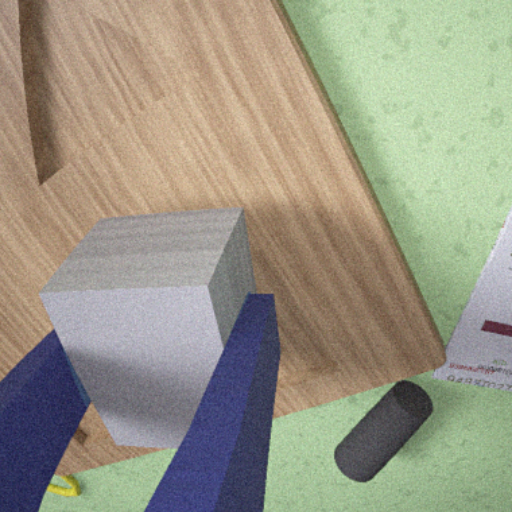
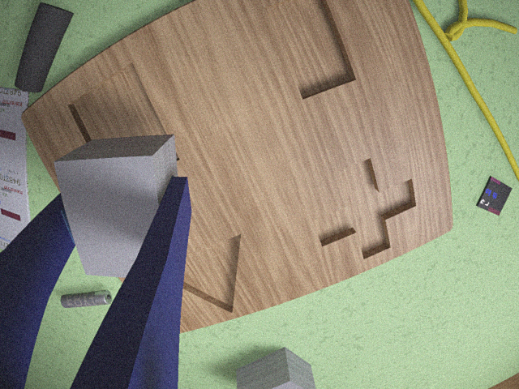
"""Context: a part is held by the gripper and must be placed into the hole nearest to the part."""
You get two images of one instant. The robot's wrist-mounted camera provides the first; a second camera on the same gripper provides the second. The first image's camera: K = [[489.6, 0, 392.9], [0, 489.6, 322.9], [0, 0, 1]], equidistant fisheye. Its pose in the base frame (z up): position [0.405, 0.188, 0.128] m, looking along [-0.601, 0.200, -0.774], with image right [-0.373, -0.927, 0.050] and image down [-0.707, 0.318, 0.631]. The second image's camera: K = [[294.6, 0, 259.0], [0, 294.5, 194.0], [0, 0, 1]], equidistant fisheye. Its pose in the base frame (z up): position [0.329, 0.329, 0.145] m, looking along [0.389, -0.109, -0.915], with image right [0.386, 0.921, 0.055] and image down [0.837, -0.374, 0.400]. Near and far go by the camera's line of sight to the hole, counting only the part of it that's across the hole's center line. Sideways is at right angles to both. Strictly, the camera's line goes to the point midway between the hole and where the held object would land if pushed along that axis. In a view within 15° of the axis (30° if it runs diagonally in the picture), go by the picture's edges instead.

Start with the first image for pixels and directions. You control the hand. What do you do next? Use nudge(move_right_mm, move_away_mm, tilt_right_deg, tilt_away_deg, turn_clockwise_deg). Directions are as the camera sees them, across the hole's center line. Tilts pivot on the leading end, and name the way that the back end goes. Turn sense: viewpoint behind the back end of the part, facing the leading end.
nudge(21.5, 18.4, 0, 0, -23)
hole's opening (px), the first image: [248, 335]
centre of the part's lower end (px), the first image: [188, 294]
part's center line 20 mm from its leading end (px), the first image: [166, 342]
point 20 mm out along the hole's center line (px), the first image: [237, 379]
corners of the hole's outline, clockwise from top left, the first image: [153, 298], [261, 247], [341, 370], [241, 402]
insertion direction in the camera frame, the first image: [-0.05, -0.63, 0.77]
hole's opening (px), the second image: [120, 130]
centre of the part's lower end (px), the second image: [138, 189]
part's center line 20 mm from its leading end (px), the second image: [123, 208]
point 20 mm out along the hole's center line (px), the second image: [103, 140]
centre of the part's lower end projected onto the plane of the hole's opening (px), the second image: [146, 179]
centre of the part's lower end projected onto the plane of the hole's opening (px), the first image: [200, 269]
